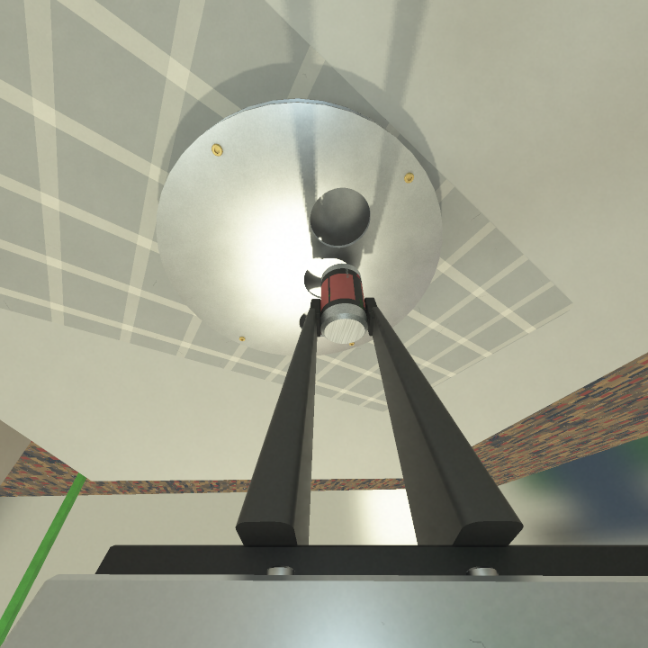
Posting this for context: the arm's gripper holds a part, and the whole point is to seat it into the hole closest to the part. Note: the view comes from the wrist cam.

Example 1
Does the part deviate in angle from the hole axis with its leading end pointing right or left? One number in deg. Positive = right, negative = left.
4

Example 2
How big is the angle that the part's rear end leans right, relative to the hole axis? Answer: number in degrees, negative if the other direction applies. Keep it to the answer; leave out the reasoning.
-4

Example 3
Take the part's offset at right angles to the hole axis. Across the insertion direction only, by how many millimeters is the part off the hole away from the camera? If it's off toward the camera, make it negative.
-6.2 mm

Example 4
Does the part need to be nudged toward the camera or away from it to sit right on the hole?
Away from it

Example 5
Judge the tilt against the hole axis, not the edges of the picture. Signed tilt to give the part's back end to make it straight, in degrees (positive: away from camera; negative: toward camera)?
-3°

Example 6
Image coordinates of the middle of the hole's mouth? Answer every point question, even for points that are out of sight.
(328, 280)

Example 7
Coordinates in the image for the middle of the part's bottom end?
(340, 277)

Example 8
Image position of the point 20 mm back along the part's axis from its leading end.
(342, 299)

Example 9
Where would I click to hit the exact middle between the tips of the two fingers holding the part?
(342, 306)

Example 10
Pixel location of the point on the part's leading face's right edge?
(357, 275)

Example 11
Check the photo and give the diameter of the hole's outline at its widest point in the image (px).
50

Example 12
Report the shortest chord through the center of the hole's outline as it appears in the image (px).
41

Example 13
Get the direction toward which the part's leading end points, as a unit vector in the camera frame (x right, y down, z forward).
[0.00, -0.77, 0.64]

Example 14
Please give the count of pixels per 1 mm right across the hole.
1.4

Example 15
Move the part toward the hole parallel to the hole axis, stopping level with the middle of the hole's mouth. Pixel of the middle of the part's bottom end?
(339, 270)

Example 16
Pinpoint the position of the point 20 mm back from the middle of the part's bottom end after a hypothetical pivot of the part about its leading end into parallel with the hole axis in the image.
(344, 297)
